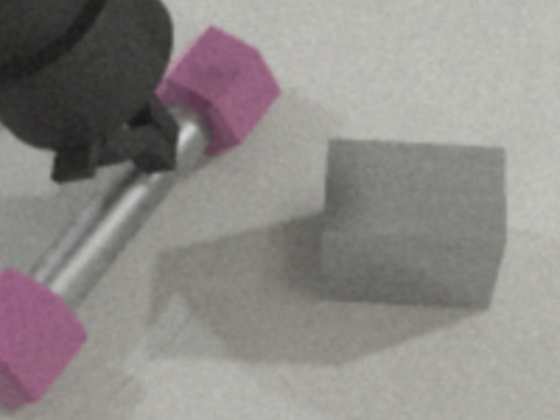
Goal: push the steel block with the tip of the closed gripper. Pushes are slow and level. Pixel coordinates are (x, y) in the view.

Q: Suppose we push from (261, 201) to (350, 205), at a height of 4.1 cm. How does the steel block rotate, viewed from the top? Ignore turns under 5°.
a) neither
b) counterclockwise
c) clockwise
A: a
